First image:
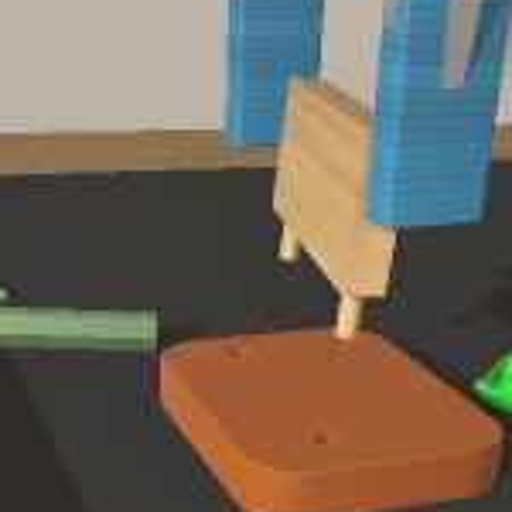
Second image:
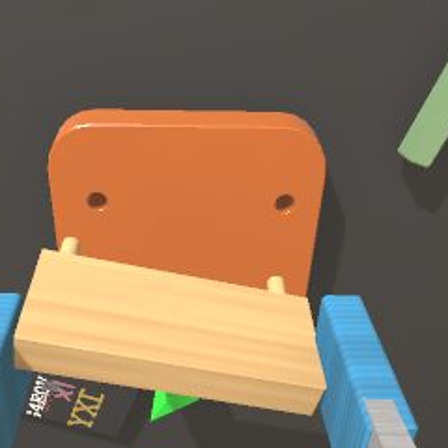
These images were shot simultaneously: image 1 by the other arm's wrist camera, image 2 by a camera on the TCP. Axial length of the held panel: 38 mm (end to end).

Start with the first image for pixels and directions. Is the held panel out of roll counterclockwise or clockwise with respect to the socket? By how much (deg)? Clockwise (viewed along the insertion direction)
11 degrees clockwise
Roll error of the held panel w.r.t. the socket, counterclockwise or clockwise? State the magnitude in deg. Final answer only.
11 degrees clockwise
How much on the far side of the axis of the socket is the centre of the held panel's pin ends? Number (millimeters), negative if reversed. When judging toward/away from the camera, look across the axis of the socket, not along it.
-1.6
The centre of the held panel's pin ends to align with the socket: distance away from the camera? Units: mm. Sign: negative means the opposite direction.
1.6
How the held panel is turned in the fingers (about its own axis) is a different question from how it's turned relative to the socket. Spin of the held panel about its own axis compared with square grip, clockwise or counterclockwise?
Clockwise
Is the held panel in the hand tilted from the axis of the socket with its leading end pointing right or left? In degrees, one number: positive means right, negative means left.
-3
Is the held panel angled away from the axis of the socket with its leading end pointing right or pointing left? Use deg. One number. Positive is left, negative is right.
3
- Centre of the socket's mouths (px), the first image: [280, 391]
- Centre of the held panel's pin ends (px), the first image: [314, 294]
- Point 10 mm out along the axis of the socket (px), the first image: [284, 348]
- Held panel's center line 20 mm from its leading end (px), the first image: [329, 197]
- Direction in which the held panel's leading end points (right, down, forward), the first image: [-0.11, 0.89, 0.45]
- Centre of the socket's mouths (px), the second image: [191, 202]
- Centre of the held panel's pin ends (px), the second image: [175, 263]
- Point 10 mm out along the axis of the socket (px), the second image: [191, 221]
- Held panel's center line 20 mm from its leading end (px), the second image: [173, 317]
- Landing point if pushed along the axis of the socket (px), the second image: [176, 217]
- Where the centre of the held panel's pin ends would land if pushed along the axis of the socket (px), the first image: [304, 396]
